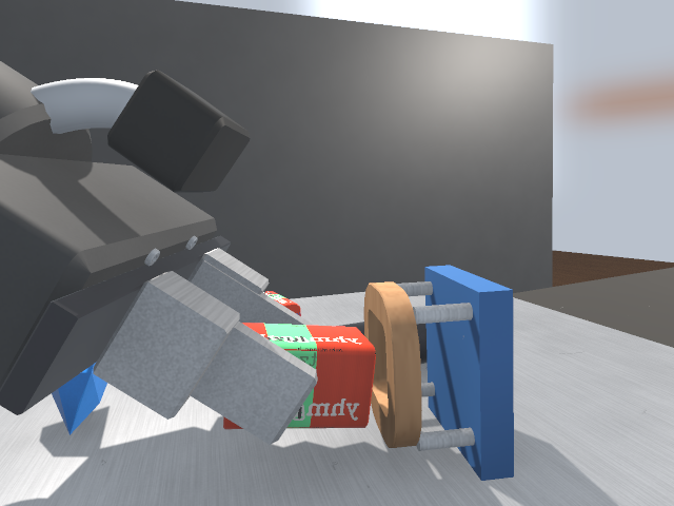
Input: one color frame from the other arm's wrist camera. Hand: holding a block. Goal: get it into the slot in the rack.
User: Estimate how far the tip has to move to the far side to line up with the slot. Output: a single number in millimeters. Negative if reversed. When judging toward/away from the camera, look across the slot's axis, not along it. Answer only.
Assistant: -1.5
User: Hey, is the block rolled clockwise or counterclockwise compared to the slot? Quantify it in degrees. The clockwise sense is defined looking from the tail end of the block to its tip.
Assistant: Clockwise, 1°
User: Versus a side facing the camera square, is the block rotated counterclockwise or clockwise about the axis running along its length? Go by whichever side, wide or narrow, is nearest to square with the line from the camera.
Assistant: Clockwise
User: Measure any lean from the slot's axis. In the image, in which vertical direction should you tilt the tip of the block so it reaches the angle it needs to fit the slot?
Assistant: Up
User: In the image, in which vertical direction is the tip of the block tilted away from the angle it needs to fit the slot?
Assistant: Down
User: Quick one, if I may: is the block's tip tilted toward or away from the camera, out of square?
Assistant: Away
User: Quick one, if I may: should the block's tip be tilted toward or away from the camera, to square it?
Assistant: Toward
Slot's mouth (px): (377, 359)
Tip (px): (360, 374)
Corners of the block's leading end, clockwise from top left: (355, 326), (376, 349), (367, 430), (347, 395)
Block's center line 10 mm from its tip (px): (331, 374)
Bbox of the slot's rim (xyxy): [367, 306, 388, 422]
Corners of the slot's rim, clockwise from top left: (367, 306), (385, 327), (388, 422), (370, 386)
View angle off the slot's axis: 80°
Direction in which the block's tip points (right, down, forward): [0.97, 0.07, 0.24]
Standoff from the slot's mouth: 5.6 mm
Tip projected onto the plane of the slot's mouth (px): (377, 373)
